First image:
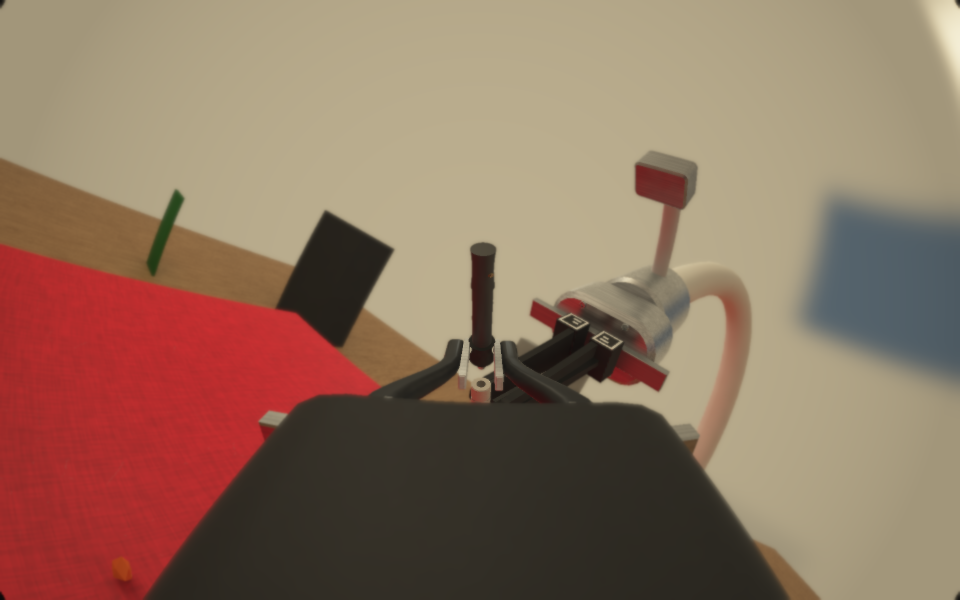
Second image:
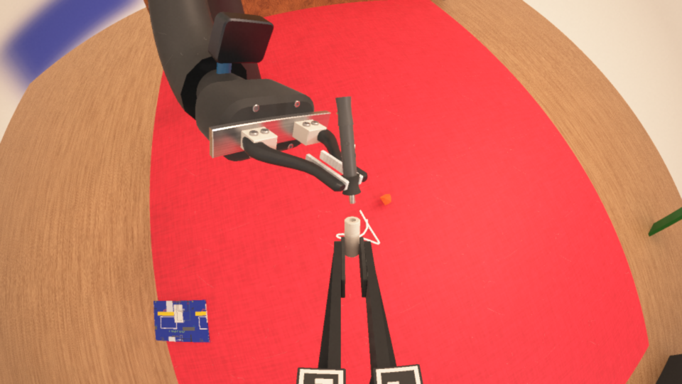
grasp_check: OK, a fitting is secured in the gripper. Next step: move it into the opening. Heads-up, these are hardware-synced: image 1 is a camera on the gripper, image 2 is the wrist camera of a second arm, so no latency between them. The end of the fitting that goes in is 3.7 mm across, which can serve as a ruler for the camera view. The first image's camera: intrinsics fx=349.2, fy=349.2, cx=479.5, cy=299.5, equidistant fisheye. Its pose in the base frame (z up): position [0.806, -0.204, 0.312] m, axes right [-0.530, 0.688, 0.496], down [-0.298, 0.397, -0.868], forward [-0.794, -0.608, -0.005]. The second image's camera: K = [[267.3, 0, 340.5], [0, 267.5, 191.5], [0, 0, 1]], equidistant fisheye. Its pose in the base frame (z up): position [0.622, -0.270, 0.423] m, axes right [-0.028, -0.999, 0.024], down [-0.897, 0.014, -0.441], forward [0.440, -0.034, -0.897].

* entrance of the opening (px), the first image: [481, 383]
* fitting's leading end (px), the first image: [481, 366]
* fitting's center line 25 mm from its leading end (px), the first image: [482, 323]
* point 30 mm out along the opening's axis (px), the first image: [482, 330]
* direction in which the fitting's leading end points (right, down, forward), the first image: [-0.01, 0.77, 0.64]
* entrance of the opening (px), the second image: [352, 219]
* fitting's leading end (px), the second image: [352, 202]
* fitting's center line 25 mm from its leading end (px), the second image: [348, 158]
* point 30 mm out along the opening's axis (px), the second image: [353, 169]
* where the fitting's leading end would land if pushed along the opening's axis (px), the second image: [352, 219]
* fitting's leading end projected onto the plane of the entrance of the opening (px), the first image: [480, 384]

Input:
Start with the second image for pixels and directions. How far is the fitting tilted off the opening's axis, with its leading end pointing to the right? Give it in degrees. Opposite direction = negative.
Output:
5

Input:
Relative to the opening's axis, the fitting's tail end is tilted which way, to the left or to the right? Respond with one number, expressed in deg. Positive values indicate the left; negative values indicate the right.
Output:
5

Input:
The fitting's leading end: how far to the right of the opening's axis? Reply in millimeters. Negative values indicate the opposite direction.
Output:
-0.1

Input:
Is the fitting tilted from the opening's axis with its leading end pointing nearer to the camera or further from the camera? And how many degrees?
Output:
5° nearer

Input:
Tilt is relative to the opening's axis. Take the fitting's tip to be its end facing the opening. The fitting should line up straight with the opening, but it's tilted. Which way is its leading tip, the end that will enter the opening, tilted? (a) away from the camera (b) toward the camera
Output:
b

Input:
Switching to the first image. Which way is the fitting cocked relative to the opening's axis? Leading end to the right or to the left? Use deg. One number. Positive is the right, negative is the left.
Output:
1

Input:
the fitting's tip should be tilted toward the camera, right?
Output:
yes

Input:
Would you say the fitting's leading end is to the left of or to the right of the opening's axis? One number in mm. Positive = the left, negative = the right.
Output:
0.1
